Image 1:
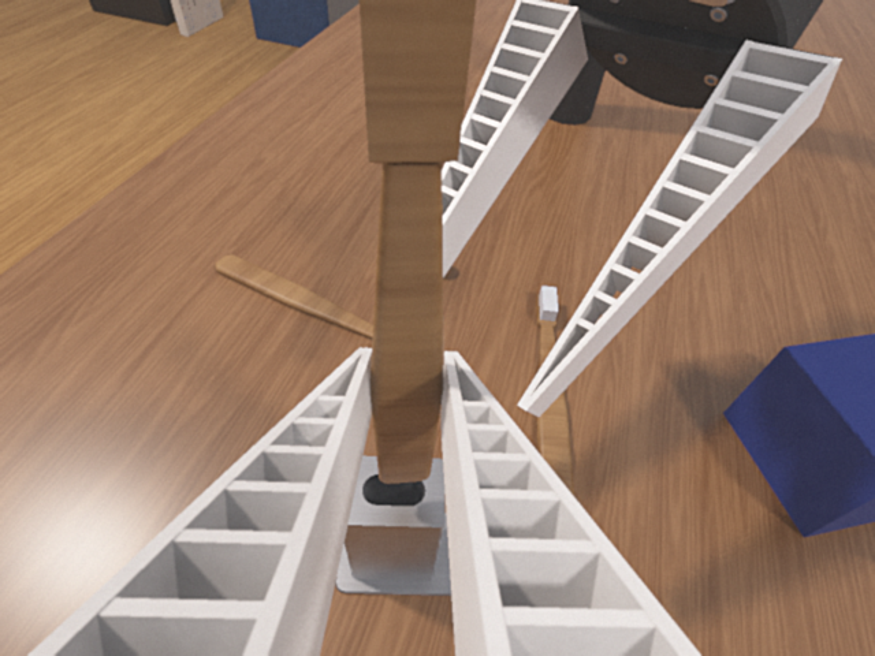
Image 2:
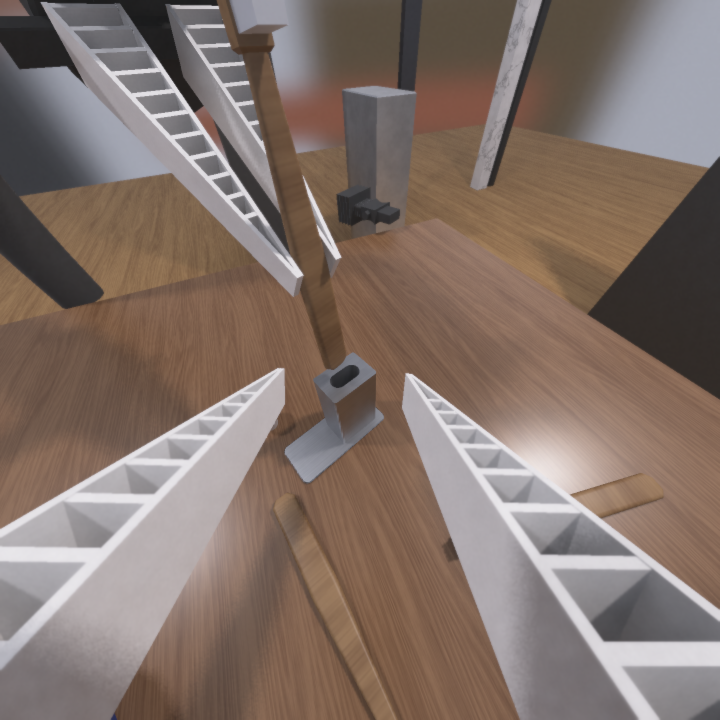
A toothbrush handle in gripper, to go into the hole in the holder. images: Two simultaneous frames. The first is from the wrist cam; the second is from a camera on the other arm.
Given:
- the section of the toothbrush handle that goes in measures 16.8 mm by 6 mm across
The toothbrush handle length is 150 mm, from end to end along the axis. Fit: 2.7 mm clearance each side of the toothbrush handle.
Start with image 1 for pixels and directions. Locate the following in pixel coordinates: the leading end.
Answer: (404, 476)
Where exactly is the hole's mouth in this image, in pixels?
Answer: (393, 490)
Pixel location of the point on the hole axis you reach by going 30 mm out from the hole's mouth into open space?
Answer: (393, 449)
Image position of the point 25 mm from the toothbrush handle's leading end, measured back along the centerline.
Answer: (405, 448)
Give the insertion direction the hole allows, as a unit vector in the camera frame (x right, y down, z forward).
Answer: [-0.06, 0.65, 0.76]
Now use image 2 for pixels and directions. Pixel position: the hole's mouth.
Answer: (344, 375)
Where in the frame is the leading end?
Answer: (336, 364)
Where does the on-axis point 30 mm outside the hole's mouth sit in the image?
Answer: (340, 345)
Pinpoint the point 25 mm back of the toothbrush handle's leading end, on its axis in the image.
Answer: (328, 333)
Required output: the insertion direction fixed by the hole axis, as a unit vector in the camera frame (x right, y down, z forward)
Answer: [0.04, 0.63, 0.77]
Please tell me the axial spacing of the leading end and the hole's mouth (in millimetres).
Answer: 14.0
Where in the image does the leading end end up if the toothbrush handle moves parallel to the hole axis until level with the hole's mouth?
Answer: (339, 377)
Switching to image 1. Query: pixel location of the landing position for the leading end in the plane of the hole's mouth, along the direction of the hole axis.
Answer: (404, 494)
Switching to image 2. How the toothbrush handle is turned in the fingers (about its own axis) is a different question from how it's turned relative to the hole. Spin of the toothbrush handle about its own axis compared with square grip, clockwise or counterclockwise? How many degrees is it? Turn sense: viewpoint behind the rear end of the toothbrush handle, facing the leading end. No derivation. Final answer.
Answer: 7° counterclockwise
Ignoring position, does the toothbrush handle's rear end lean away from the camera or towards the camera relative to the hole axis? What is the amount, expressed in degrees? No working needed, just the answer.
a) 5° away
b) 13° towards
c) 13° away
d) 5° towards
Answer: a
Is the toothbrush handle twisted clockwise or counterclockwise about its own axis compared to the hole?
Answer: Counterclockwise
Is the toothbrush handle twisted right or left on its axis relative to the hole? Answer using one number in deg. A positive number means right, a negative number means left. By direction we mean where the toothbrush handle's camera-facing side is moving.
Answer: 7
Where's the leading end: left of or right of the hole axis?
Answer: Left
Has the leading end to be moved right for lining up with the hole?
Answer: Yes
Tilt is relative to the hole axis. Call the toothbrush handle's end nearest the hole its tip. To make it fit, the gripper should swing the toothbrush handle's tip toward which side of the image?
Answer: Left
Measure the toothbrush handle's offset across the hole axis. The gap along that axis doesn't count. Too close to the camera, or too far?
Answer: Too close.
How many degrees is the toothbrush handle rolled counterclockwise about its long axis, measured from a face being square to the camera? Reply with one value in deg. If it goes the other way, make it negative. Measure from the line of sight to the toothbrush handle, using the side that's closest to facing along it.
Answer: 33
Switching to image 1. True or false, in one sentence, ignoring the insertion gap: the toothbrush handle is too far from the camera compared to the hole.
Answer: False, it is not too far from the camera.
